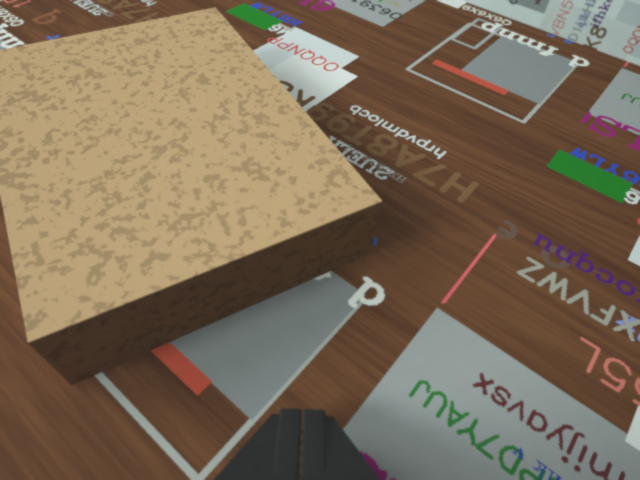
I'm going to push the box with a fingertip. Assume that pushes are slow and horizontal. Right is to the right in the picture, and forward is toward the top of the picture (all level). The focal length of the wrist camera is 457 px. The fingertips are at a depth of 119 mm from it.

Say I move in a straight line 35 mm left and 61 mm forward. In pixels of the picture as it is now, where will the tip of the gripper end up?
(204, 237)

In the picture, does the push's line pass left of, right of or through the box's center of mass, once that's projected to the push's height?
Through it

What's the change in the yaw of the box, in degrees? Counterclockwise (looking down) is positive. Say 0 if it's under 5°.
0
